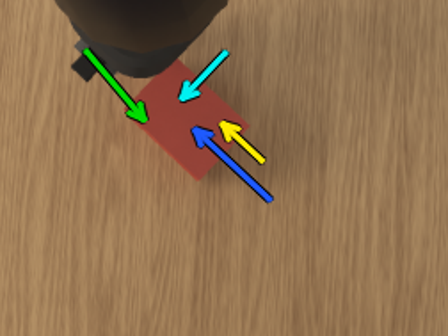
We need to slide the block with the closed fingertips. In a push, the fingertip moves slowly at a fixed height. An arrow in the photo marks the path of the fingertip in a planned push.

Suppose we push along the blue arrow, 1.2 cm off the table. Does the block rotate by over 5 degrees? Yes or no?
No
